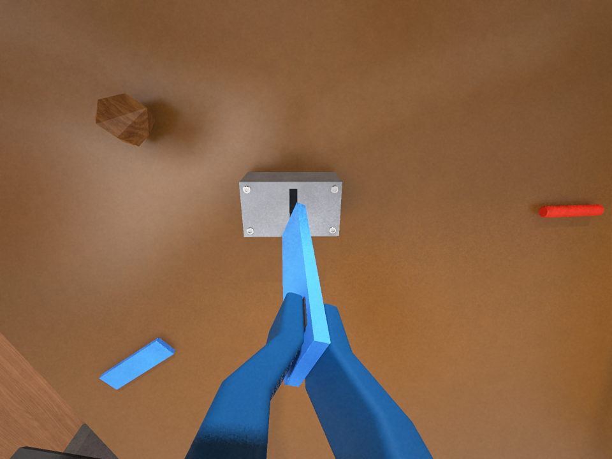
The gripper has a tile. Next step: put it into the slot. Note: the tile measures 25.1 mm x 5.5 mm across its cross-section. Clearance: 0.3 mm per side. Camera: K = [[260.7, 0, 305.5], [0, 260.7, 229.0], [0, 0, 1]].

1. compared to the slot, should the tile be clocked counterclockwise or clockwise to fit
counterclockwise
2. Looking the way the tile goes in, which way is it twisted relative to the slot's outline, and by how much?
Clockwise, 22°
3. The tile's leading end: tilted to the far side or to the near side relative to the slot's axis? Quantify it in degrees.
9° to the near side
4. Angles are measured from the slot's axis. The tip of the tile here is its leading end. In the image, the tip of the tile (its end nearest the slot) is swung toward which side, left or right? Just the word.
left
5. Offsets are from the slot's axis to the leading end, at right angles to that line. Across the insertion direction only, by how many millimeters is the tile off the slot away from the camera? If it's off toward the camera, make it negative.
-2 mm
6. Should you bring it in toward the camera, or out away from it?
Out away from it
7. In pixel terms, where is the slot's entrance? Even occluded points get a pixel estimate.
(293, 205)
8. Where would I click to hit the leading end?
(293, 220)
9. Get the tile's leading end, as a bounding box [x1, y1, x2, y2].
[282, 202, 305, 237]
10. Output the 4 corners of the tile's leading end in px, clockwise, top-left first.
(296, 202), (305, 205), (290, 237), (282, 234)
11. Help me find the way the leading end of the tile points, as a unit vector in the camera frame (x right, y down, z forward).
[-0.08, -0.52, 0.85]
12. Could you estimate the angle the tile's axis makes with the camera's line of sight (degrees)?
29
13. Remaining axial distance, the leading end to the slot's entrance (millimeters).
Can't tell exactly at this size: about 30 to 52 mm. A closer look would help.
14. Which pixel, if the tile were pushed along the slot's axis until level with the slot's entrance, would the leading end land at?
(293, 203)
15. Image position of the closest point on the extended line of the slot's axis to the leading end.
(293, 222)
